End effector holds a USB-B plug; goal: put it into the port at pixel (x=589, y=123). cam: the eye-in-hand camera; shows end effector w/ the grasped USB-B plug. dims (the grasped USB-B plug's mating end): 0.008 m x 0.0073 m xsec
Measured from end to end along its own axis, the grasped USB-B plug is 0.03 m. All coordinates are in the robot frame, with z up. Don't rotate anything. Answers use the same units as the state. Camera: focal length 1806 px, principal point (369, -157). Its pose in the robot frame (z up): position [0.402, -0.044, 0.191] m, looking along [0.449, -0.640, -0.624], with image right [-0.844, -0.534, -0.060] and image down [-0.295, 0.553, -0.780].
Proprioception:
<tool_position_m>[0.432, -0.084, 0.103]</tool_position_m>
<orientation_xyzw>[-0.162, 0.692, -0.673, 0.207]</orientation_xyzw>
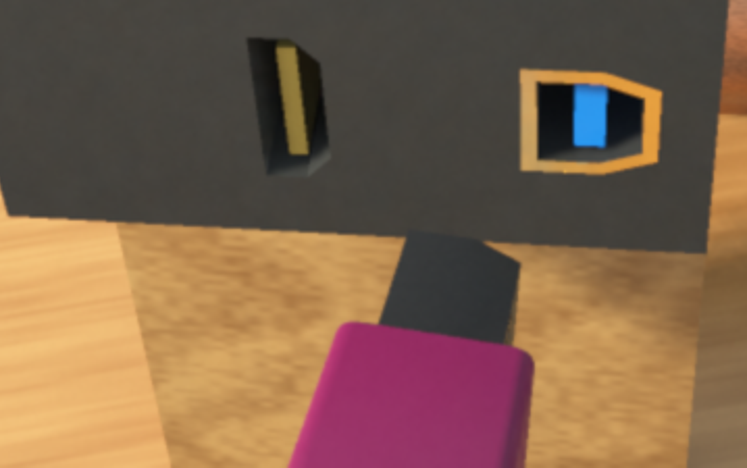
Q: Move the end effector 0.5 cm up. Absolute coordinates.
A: [0.432, -0.084, 0.108]
